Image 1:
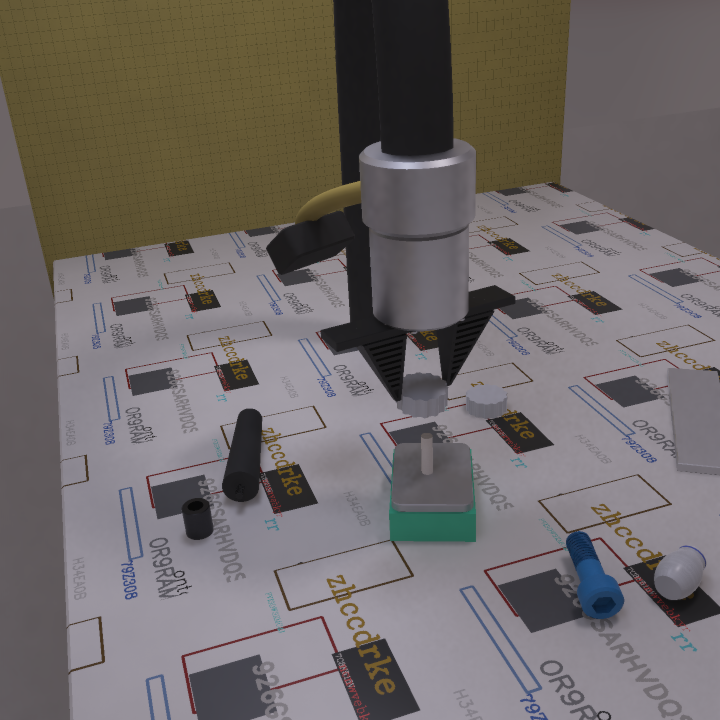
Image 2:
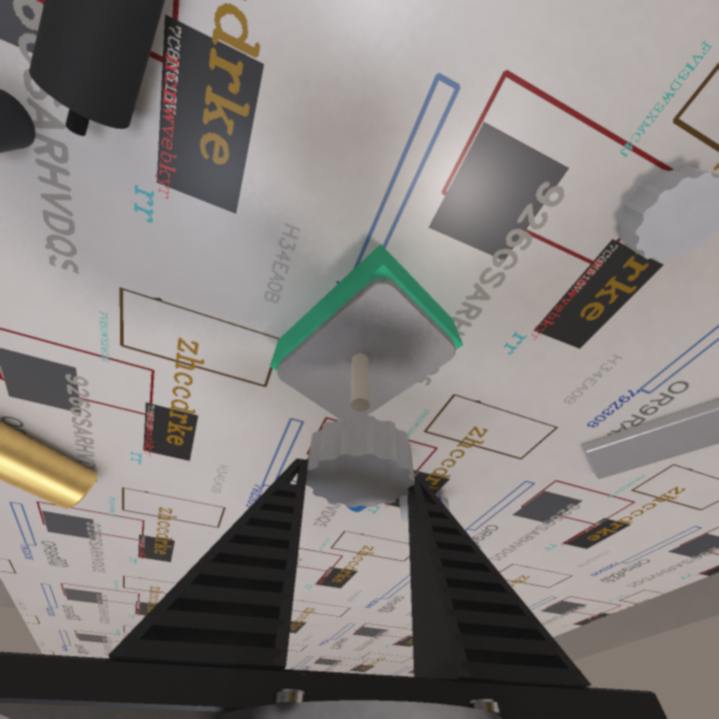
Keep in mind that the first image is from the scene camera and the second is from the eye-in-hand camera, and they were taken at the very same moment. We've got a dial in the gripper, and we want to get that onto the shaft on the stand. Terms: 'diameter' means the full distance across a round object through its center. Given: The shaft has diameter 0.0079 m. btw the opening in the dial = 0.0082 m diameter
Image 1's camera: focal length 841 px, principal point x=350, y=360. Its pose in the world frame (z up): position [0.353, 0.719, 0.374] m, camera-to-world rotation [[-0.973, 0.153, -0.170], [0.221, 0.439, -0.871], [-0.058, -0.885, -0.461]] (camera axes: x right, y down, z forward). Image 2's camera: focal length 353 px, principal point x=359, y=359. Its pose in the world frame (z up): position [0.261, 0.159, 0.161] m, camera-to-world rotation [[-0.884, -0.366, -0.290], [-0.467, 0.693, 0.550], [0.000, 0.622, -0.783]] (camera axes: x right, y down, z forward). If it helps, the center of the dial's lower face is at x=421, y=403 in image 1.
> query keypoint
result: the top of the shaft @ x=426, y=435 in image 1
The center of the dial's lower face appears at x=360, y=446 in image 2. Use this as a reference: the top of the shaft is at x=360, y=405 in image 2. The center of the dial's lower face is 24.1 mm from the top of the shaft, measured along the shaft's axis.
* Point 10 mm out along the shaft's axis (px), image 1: x=426, y=423
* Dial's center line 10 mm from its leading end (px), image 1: x=421, y=390
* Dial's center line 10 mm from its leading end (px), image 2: x=359, y=472
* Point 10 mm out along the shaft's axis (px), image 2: x=360, y=423
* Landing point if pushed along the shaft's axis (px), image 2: x=360, y=397
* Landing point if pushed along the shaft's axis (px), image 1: x=422, y=433
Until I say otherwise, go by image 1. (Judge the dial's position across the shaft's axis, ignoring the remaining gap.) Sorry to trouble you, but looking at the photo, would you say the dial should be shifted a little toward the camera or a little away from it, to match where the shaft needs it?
toward
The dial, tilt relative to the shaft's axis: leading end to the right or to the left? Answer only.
Left
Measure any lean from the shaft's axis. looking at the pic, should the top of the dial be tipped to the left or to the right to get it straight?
left
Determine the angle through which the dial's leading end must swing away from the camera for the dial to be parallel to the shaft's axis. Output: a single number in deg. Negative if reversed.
-4
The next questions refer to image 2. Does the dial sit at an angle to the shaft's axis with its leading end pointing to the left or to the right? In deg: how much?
1° right
